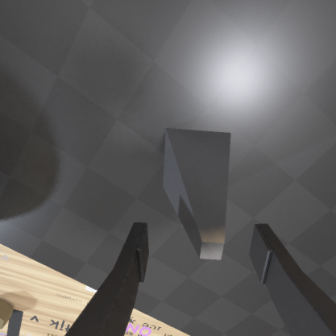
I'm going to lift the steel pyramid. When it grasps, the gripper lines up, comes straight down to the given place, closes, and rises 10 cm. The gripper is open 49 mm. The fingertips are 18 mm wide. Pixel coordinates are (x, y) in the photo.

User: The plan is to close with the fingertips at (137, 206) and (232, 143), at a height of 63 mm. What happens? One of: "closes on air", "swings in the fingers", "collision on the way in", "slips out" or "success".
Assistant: slips out
